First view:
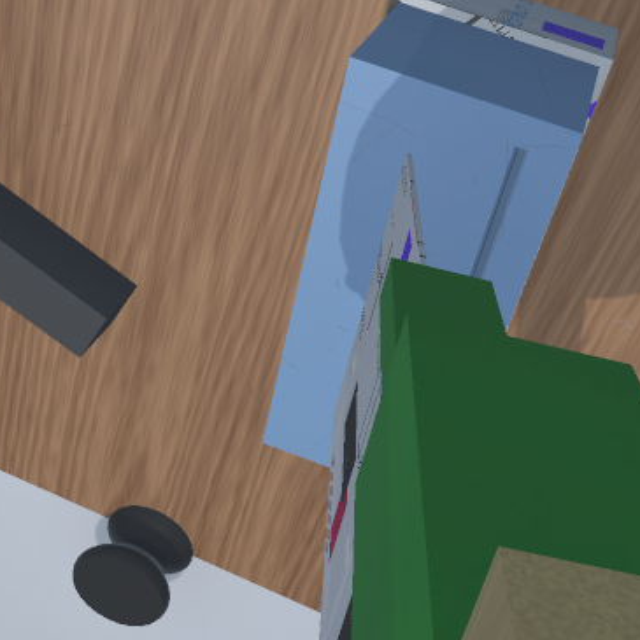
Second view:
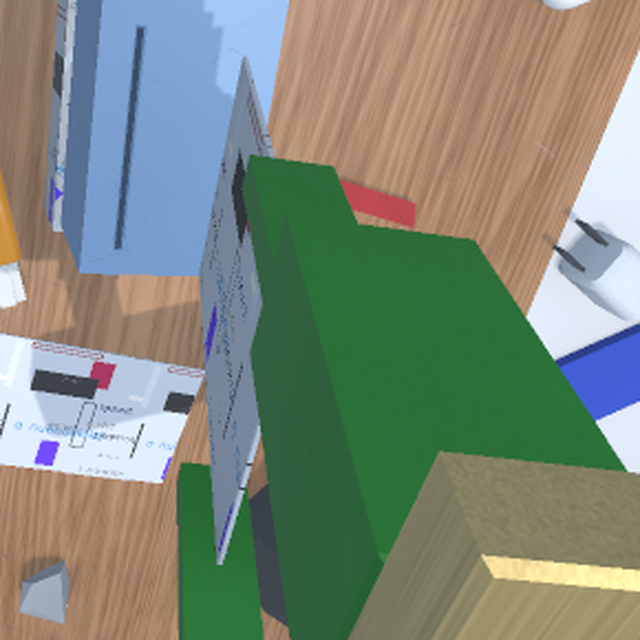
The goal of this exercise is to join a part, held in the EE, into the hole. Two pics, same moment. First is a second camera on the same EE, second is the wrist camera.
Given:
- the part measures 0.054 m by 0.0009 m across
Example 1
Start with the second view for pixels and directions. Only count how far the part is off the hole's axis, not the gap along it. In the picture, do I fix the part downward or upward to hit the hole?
Fix it upward in the picture.
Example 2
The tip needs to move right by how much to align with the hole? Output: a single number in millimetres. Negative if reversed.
-17.2
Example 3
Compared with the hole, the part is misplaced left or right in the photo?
Right
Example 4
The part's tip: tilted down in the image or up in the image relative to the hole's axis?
up
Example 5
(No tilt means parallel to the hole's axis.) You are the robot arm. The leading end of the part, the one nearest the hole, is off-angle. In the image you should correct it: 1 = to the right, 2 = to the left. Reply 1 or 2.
2
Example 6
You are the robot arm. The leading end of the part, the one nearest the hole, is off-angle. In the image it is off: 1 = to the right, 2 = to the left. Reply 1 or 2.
1
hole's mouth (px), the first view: [477, 272]
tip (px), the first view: [370, 291]
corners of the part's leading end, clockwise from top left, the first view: [404, 160], [409, 161], [339, 407], [335, 406]
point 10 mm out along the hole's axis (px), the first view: [468, 296]
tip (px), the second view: [221, 174]
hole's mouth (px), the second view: [128, 145]
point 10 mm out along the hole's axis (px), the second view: [137, 155]
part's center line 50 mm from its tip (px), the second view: [236, 295]
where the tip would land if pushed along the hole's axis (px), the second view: [196, 152]
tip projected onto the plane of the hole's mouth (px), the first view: [396, 241]
